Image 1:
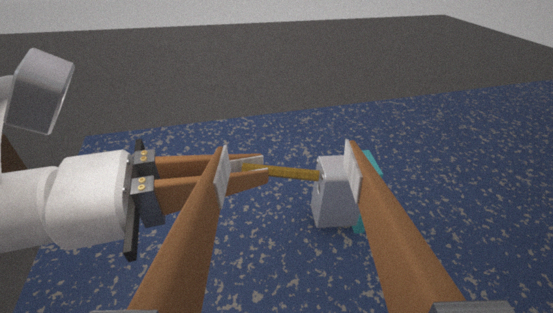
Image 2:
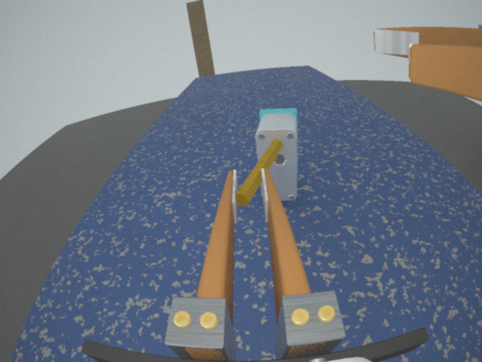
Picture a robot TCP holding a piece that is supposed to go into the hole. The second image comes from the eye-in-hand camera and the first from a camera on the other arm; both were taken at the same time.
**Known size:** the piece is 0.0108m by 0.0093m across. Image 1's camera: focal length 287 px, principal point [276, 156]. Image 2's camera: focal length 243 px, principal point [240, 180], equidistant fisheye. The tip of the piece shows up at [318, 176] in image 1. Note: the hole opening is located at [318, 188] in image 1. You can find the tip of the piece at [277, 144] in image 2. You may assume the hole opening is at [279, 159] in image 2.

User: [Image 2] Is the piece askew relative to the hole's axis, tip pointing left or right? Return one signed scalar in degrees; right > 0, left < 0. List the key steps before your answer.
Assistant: Tip at [277, 144]
50 mm back along its center line: [255, 178]
If it were straight, that would be at [272, 179]
The difference has a component of 16.9 px left
At about 1.52 px/mm, that's 16.9 / 1.52 = 11.1 mm
Its rear end leans asin(11.1 / 50) = 13° that way, so its tip points right
Final answer: 13
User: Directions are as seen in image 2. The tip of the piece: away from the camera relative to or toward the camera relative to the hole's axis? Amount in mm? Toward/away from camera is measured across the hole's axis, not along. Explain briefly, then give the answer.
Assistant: Image 2: tip at [277, 144], hole at [279, 159]
Image 1: tip at [318, 176], hole at [318, 188]
Let g be the gap along the axis, d the offset away from image 2's camera, and s the offset to the right in image 2
s ≈ -3.4 mm
In image 2 it looks -12.2 mm out along the axis: 0.5 g + 0.86 d + 0.01 s = -12.2
In image 1 it looks -0.9 mm out along the axis: 0.97 g + 0.18 d - 0.13 s = -0.9
Solving: g = 1.4 mm, d = -15.0 mm
Final answer: Toward, 15.0 mm
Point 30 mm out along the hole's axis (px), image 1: [288, 189]
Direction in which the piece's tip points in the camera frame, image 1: [0.99, 0.10, -0.10]
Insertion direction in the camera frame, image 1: [1.00, -0.04, 0.09]
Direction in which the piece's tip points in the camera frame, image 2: [0.41, -0.56, 0.72]
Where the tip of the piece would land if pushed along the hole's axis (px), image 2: [277, 144]
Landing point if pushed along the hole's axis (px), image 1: [320, 175]
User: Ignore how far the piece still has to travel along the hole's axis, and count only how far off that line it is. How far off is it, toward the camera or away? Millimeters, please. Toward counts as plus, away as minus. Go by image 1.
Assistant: +9.8 mm
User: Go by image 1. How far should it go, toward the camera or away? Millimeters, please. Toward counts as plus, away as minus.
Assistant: -9.8 mm
